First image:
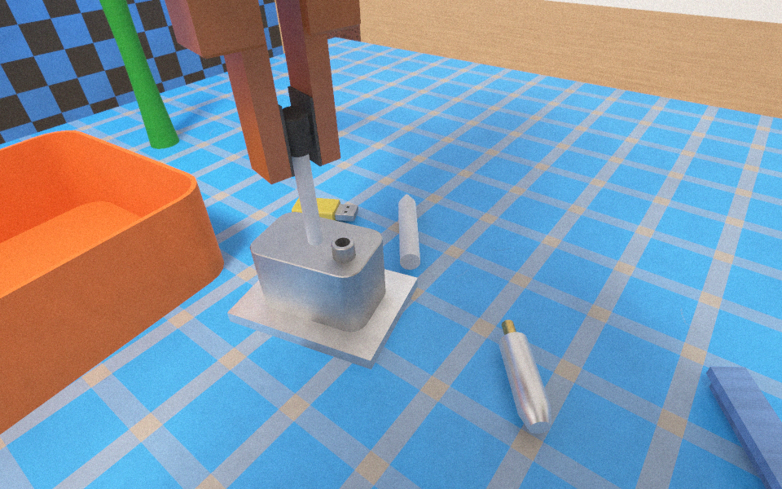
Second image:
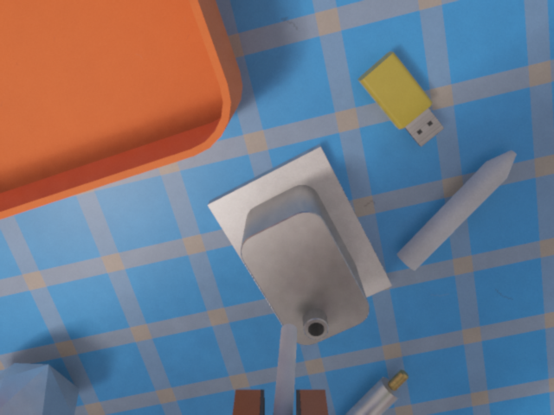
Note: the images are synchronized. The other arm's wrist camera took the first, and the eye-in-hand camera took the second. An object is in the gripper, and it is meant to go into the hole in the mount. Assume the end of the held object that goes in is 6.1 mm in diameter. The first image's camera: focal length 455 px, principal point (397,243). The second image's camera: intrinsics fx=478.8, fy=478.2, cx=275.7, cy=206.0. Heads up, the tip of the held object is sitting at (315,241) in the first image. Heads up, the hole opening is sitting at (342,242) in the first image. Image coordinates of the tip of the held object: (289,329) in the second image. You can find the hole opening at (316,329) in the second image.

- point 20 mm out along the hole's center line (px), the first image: (337,201)
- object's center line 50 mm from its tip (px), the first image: (295,133)
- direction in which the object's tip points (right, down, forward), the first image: [0.00, 0.70, 0.72]
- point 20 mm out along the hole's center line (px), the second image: (320,362)
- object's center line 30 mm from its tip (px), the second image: (284,392)
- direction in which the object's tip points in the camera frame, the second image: [0.07, -0.45, 0.89]
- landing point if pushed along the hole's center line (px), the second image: (289,322)
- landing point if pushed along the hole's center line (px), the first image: (317,249)
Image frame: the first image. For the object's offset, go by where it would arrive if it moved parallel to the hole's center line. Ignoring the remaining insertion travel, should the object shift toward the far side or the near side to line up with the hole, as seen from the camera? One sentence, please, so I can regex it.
It should shift toward the far side.
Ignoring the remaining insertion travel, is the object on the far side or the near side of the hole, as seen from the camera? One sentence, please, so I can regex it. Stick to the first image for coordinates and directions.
It is on the near side.
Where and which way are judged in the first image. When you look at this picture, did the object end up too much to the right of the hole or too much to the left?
left
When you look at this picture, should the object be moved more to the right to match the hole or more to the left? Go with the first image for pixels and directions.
right
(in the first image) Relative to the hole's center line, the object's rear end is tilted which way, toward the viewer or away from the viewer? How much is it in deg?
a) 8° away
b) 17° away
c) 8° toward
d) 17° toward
c
